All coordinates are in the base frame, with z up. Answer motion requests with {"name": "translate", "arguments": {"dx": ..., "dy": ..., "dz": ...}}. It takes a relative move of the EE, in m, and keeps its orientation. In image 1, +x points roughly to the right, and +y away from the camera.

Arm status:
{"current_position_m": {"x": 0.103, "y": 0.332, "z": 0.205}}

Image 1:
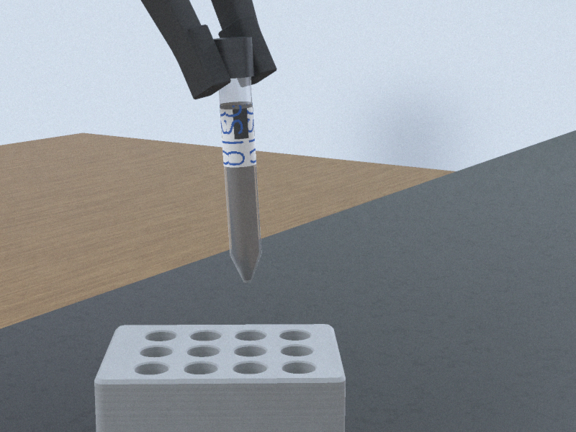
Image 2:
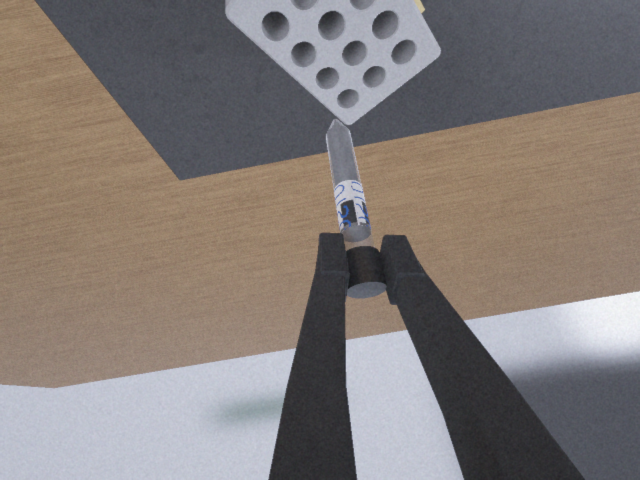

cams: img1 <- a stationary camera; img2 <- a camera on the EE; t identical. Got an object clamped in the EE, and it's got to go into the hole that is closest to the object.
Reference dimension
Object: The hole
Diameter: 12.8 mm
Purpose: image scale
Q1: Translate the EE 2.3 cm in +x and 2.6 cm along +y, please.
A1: {"name": "translate", "arguments": {"dx": 0.023, "dy": 0.026, "dz": 0.000}}
